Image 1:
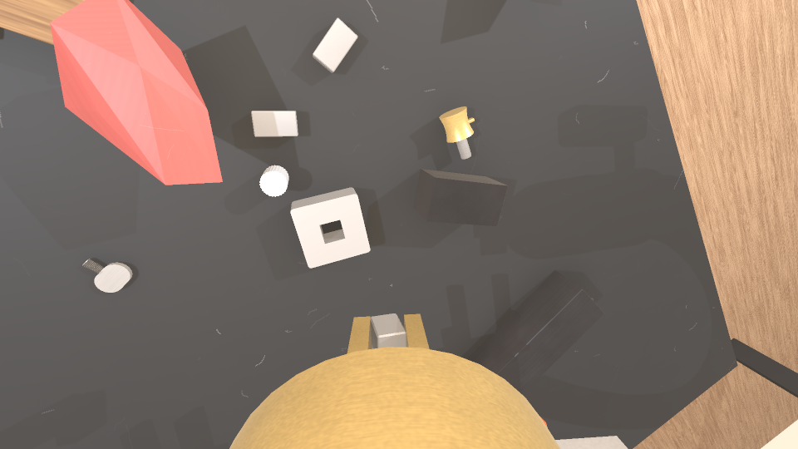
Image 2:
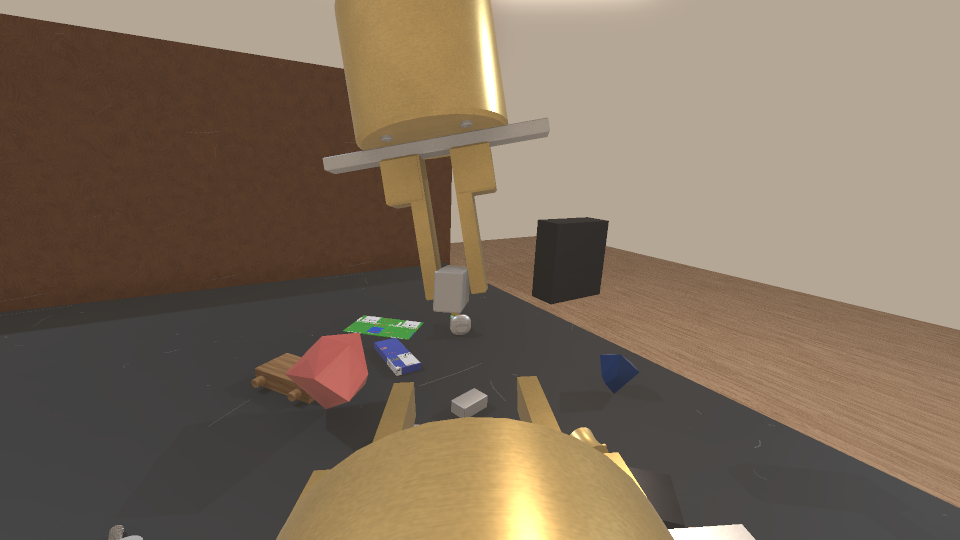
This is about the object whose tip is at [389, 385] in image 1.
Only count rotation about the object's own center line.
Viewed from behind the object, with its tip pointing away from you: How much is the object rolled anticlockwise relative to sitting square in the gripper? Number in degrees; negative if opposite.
12

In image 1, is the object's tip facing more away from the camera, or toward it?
Away

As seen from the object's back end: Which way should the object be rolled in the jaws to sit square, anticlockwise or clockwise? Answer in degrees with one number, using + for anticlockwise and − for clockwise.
-12

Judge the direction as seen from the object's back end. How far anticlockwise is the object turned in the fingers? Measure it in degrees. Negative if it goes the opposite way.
12

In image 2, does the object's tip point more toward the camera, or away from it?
Toward
